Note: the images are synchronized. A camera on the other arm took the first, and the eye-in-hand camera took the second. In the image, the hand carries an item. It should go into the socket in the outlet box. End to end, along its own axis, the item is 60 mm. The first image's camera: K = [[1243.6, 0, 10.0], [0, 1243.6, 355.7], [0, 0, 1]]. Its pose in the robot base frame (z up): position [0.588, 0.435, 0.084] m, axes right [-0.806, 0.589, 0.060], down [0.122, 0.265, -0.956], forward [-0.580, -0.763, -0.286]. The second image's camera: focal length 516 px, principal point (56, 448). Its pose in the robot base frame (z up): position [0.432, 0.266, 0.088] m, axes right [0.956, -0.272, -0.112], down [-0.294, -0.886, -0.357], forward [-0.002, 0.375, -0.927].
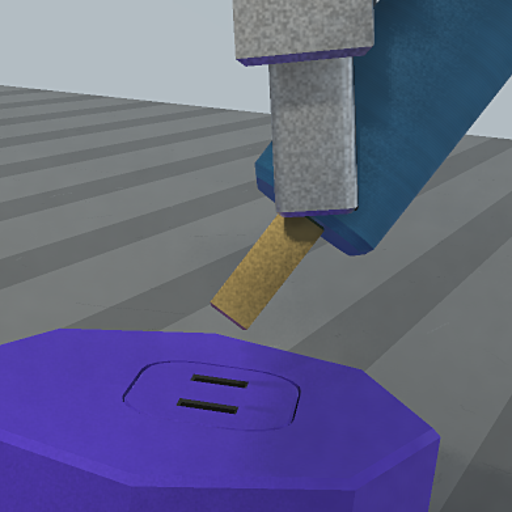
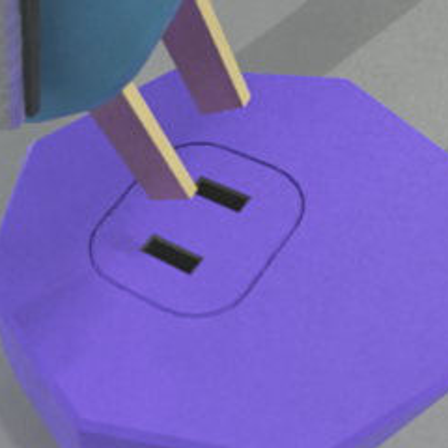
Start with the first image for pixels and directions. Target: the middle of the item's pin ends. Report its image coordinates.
(228, 317)
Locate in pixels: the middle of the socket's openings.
(213, 393)
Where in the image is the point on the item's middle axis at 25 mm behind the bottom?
(339, 174)
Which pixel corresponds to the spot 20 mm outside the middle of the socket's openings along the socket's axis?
(228, 258)
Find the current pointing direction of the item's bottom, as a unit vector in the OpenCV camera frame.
[-0.59, 0.79, 0.16]
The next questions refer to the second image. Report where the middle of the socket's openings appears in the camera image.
(195, 223)
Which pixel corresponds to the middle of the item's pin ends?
(200, 152)
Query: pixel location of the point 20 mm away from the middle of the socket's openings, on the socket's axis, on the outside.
(222, 79)
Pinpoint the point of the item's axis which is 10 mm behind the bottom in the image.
(160, 81)
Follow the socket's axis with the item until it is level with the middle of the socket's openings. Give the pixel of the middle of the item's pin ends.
(188, 223)
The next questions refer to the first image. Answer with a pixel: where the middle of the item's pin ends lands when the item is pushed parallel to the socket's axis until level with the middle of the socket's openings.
(219, 392)
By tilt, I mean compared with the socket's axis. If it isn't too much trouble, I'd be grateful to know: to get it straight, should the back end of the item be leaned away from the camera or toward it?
Toward
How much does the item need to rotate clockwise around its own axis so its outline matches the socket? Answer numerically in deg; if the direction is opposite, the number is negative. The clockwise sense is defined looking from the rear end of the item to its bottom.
+0.4
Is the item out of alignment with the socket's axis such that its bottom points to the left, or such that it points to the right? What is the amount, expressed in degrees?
31.1 degrees left
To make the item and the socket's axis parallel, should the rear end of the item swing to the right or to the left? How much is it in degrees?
31.1 degrees left
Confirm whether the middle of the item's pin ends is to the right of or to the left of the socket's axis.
Right
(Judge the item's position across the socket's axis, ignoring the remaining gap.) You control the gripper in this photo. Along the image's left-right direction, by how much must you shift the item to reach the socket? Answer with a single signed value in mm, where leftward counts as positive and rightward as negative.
+0.9 mm
